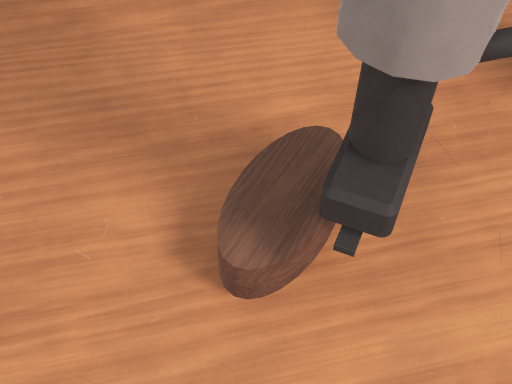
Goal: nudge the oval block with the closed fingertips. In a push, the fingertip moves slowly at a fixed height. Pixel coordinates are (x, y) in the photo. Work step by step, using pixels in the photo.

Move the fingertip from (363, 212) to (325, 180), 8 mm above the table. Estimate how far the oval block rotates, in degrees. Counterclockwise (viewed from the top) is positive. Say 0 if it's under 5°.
Center of mass: (284, 207)
Looking along the push, its line passes 49 mm right of the center of mass.
Pushing on the right turns it counterclockwise.
Answer: 23
